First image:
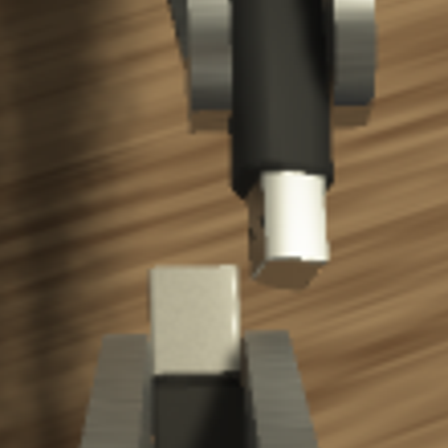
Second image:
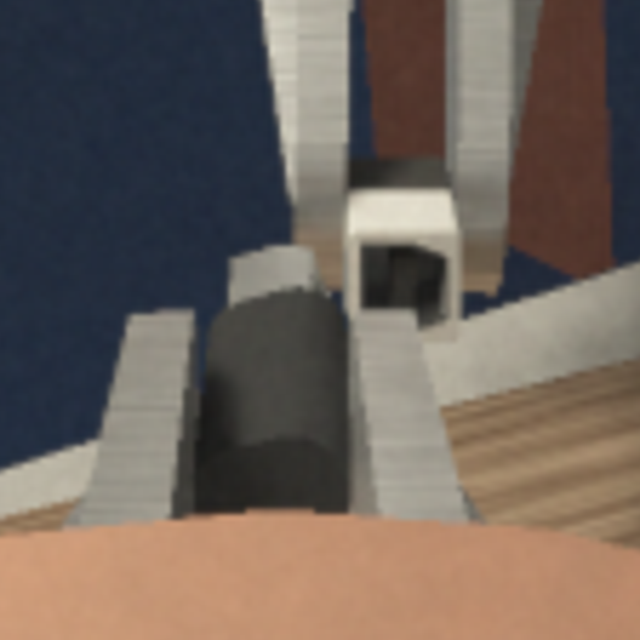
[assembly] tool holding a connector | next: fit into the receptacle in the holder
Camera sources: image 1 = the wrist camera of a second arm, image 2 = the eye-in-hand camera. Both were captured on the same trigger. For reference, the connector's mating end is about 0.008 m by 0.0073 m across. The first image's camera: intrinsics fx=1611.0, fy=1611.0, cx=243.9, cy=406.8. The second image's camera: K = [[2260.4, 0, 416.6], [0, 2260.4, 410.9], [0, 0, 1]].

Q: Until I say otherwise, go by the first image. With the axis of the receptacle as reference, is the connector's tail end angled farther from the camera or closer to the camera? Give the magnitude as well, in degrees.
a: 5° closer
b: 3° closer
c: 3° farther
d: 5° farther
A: d

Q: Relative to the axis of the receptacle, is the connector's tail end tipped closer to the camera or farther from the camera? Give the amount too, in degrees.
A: farther, 5°

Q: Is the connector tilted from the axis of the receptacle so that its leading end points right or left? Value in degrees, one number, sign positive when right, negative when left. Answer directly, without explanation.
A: -1

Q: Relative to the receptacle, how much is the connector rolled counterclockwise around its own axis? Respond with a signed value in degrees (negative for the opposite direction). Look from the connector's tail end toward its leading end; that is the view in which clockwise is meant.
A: 18

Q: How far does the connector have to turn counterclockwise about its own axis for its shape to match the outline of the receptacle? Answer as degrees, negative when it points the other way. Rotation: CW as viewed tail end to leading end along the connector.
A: -18

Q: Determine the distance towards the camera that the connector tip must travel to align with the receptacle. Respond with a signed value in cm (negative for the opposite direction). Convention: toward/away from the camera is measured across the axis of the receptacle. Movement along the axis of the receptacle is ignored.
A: 0.0

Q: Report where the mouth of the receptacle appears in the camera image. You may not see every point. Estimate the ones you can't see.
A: (192, 284)

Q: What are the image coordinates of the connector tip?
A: (286, 274)

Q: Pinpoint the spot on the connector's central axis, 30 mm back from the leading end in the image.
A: (276, 63)

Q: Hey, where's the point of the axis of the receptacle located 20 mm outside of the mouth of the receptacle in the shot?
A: (185, 133)

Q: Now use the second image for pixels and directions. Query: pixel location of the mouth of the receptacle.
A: (404, 288)

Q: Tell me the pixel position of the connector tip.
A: (283, 283)

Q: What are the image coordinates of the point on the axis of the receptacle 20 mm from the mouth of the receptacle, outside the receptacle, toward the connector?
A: (414, 367)

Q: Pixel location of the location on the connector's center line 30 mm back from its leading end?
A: (274, 439)

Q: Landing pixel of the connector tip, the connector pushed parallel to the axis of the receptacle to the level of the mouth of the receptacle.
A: (283, 281)

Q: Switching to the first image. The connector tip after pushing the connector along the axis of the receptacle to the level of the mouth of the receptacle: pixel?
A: (287, 279)

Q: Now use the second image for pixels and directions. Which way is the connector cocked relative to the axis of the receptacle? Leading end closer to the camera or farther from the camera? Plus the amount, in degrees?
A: closer, 5°

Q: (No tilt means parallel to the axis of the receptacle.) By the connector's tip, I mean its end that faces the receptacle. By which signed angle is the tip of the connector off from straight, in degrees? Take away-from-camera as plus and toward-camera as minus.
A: -5°
